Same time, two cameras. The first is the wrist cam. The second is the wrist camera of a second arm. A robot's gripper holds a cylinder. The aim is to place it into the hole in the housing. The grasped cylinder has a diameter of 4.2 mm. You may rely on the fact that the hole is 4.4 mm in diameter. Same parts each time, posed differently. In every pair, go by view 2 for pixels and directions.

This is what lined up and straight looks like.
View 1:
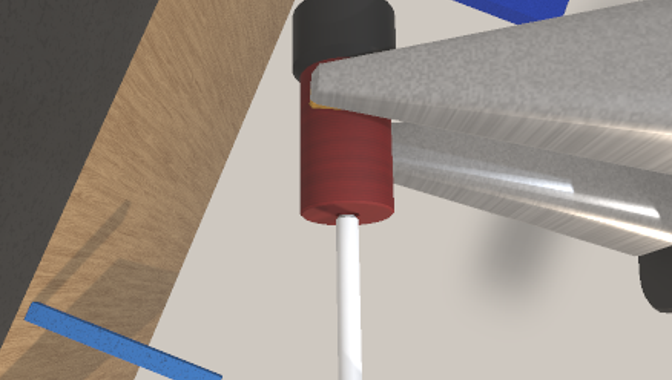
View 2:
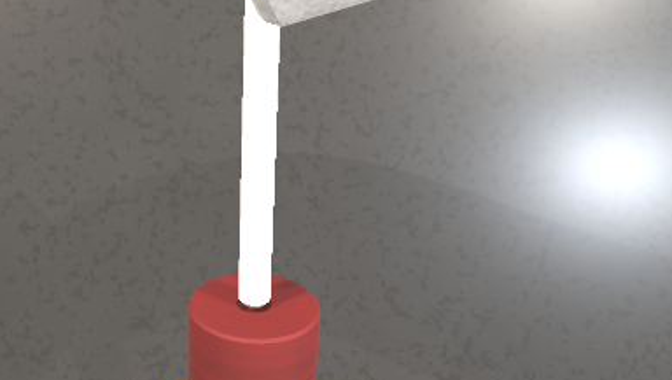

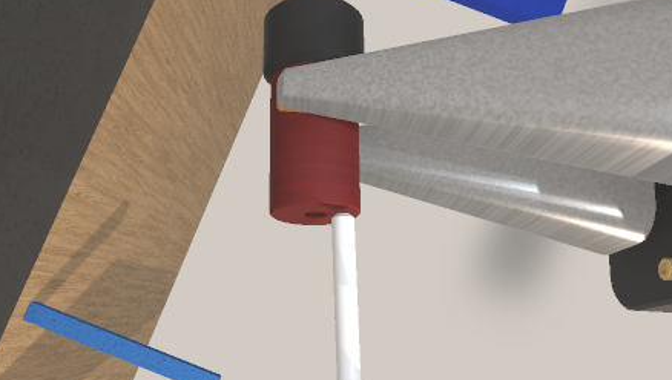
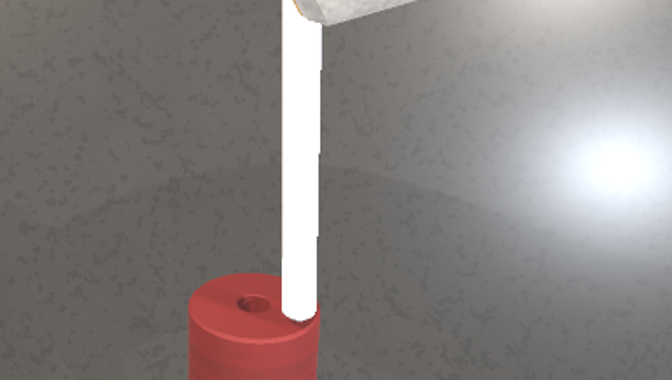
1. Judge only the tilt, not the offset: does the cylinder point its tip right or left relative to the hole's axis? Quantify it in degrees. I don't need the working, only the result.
Right, 2 degrees

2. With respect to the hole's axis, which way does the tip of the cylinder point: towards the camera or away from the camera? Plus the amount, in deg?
Away, 2 degrees

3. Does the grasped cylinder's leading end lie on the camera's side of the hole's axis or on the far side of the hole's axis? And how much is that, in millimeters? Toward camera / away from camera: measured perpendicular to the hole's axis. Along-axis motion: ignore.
Camera's side, 4.1 mm
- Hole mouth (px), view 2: [254, 303]
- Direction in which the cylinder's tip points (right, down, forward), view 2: [0.04, 0.95, 0.32]
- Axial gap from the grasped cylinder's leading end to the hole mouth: 1.2 mm

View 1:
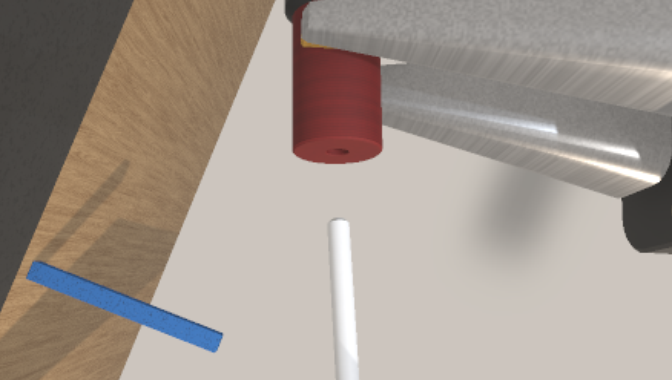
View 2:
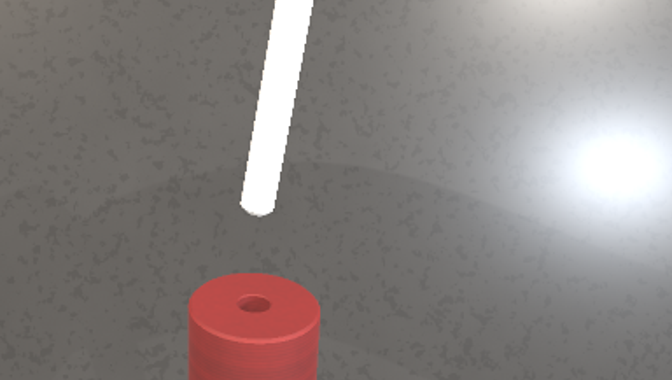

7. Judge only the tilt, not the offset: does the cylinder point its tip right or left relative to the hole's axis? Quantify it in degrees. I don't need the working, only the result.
Left, 8 degrees

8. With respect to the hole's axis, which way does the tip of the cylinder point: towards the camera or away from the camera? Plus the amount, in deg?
Away, 1 degree
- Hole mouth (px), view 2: [254, 303]
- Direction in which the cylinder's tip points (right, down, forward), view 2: [-0.13, 0.93, 0.33]
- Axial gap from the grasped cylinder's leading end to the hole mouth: 13.2 mm

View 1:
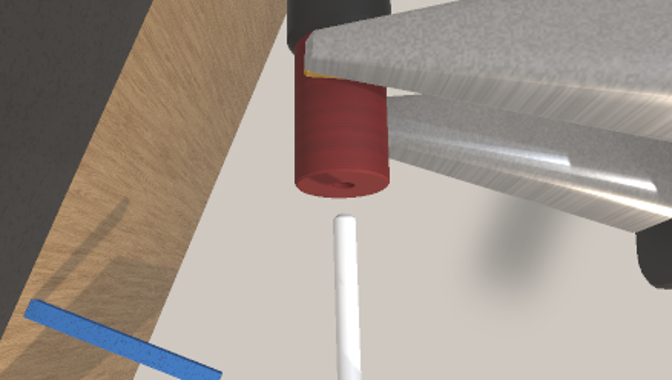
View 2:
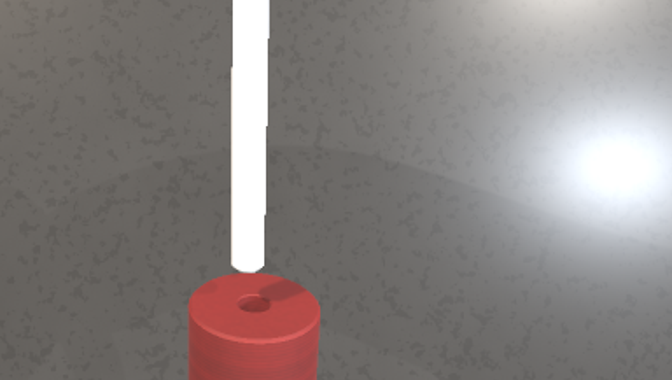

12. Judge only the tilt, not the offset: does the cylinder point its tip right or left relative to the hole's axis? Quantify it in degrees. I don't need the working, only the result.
Right, 1 degree

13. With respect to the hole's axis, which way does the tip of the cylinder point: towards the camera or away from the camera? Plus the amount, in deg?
Away, 1 degree

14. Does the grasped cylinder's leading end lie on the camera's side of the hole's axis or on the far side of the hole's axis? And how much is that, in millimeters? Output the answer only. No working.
Camera's side, 0.4 mm
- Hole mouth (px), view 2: [254, 303]
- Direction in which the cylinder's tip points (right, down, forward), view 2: [0.01, 0.95, 0.31]
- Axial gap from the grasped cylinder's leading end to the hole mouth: 5.3 mm
